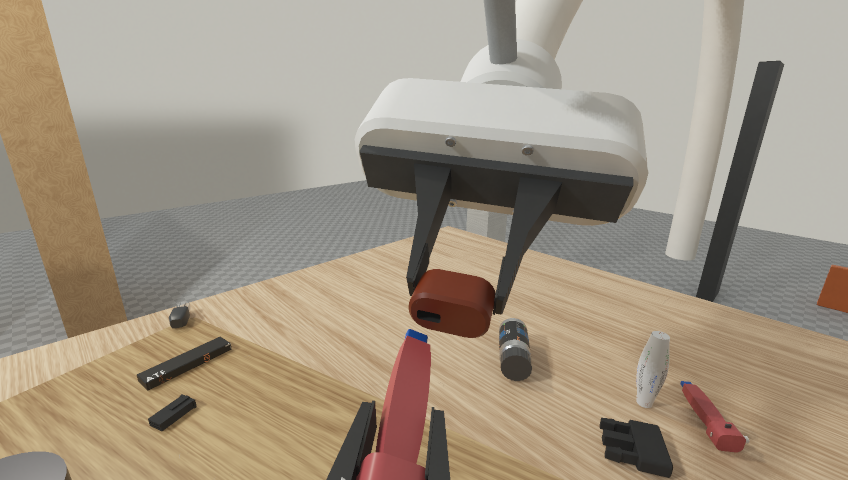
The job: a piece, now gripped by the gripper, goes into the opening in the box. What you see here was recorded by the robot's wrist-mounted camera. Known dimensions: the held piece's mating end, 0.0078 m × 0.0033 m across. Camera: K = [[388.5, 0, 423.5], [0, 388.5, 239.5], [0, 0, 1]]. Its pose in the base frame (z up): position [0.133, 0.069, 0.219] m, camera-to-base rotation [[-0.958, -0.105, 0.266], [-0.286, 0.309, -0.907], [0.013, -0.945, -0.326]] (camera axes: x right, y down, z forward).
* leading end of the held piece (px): (416,334)
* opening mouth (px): (428,316)
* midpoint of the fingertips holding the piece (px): (403,417)
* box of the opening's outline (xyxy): [416, 309, 440, 323]
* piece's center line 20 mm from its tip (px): (409,379)
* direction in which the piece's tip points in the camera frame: [0.11, -0.51, 0.85]
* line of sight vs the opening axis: 45 degrees
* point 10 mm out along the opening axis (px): (420,336)
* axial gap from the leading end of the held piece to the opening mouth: 0.37 cm
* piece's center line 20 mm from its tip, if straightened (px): (398,378)
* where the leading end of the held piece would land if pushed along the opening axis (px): (419,327)
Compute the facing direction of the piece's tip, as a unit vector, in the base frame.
[0.18, -0.96, 0.21]
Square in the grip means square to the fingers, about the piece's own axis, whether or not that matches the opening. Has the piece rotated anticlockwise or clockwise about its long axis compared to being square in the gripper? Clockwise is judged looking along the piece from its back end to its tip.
clockwise
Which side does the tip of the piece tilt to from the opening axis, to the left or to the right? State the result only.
left
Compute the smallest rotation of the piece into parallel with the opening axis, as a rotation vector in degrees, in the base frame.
[0, -2, -10]
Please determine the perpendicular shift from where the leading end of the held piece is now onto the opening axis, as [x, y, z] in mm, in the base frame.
[-3.6, 1.3, 6.1]
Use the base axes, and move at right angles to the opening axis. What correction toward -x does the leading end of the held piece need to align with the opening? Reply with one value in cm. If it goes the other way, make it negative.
+0.36
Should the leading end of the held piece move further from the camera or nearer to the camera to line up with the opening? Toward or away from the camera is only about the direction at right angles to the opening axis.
nearer
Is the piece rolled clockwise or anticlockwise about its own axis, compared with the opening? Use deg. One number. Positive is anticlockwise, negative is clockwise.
-22
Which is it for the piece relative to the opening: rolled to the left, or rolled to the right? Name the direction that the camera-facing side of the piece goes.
right
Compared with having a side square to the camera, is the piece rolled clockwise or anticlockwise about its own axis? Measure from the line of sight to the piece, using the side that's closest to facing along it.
clockwise
